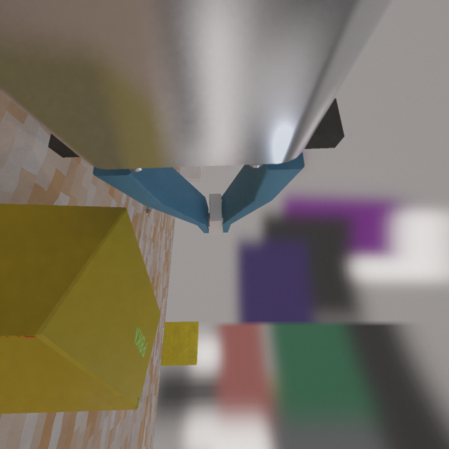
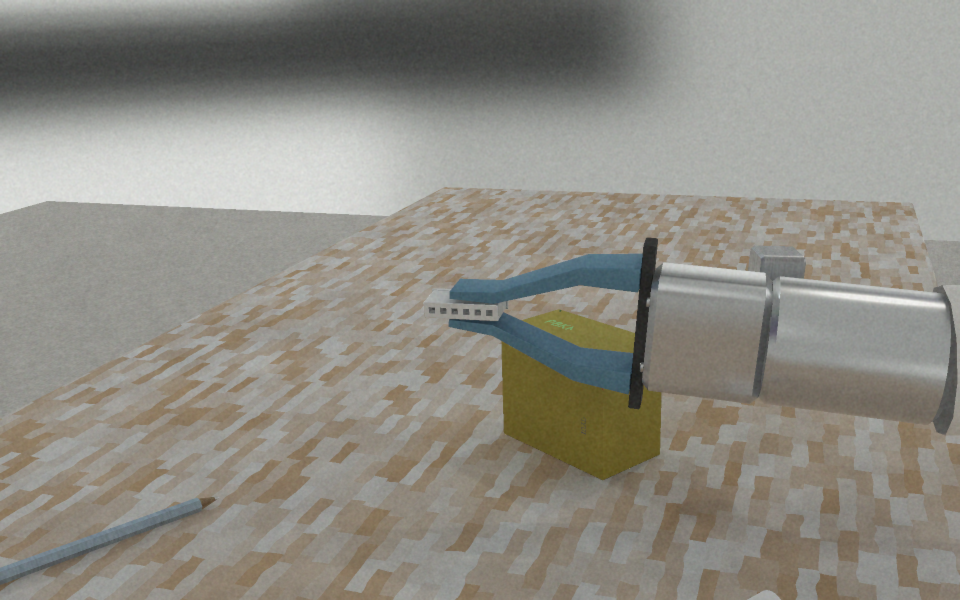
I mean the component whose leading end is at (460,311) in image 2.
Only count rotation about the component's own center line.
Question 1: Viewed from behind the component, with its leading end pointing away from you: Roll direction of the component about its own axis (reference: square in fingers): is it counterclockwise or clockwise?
Clockwise
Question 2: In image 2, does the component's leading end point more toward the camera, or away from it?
Toward
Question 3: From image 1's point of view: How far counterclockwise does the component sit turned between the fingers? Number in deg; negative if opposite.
-4.4
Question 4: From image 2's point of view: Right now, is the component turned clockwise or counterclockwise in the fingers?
Counterclockwise
